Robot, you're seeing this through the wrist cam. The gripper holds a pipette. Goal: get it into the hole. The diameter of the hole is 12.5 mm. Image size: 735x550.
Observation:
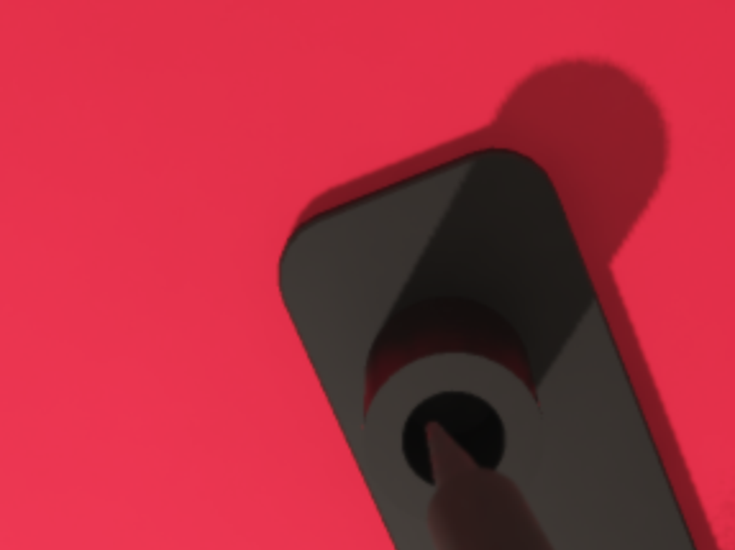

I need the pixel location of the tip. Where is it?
(432, 427)
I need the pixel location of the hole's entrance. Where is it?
(453, 440)
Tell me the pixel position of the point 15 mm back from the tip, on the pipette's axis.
(461, 484)
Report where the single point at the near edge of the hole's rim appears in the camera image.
(450, 390)
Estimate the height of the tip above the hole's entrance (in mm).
57
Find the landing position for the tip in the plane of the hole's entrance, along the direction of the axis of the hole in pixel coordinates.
(423, 276)
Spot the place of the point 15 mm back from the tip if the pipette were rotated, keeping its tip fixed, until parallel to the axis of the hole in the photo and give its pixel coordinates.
(435, 483)
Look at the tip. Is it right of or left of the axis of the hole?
Left
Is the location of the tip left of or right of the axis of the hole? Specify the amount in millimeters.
2 mm left
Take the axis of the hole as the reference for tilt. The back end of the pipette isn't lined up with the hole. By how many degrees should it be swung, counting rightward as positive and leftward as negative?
-8°
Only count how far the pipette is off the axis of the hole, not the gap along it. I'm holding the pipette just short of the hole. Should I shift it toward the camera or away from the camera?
I should shift it away from the camera.
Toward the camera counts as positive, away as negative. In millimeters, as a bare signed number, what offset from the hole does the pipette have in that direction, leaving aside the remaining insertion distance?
20
